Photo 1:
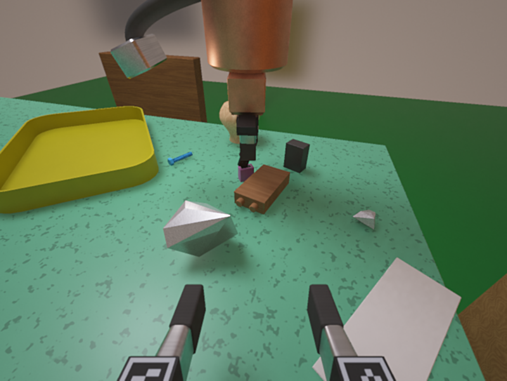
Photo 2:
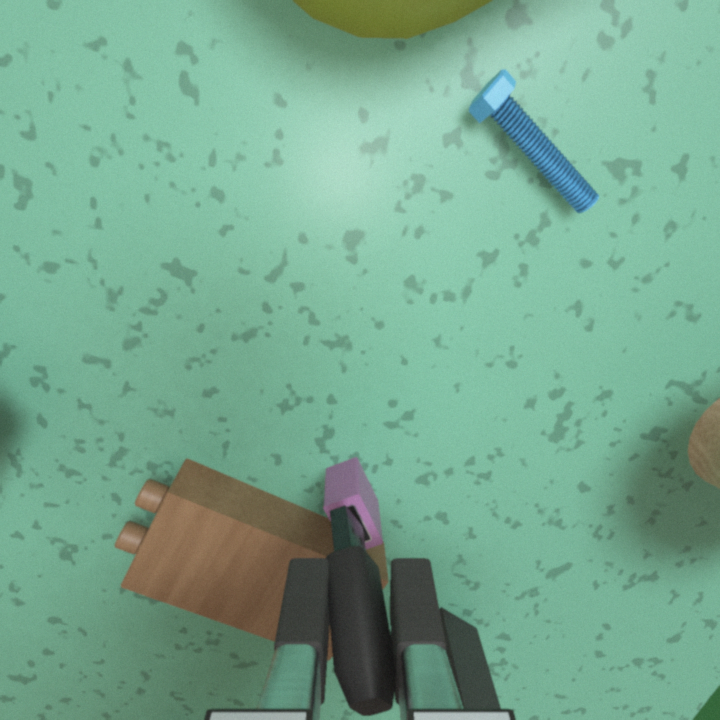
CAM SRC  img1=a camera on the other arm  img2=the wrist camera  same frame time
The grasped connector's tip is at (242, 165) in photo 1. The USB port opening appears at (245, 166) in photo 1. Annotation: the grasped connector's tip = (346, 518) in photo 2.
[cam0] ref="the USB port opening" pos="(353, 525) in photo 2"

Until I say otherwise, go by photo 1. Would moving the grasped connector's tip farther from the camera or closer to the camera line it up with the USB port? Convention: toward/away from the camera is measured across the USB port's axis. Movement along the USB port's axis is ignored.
Farther
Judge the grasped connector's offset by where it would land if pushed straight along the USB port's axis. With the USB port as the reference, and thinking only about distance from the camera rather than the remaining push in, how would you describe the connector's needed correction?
Further from the camera
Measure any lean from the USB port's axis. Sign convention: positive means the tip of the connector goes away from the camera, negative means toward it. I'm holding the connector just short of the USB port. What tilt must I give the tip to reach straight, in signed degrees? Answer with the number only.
5
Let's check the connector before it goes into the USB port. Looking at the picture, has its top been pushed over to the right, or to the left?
Right
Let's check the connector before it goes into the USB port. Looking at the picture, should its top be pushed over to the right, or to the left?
Left
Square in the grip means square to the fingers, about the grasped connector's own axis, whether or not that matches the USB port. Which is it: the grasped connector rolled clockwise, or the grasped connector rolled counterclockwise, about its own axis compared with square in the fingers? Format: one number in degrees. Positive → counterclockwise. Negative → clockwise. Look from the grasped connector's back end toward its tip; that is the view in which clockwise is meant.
22
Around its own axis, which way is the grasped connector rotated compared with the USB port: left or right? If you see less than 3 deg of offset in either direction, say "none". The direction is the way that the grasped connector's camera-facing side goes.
none
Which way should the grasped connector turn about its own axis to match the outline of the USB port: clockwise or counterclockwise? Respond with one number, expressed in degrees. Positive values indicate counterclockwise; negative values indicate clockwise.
-1
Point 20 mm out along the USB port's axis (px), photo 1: (245, 152)
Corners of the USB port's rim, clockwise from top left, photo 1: (240, 166), (249, 164), (251, 166), (241, 168)
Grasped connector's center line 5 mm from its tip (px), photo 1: (243, 162)
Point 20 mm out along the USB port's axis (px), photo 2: (356, 585)
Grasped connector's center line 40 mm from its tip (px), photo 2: (370, 698)
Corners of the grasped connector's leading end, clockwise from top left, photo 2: (329, 510), (345, 504), (362, 526), (347, 531)
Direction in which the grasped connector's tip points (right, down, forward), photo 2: [-0.14, -0.62, 0.77]
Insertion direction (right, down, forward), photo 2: [-0.04, -0.37, 0.93]
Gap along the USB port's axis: 2.3 mm
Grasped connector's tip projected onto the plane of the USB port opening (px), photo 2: (346, 512)
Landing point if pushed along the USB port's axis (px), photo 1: (242, 167)
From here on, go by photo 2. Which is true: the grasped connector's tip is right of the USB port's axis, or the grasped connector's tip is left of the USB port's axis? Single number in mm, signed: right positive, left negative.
-2.0
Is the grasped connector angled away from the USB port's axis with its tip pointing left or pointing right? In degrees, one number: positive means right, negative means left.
-6
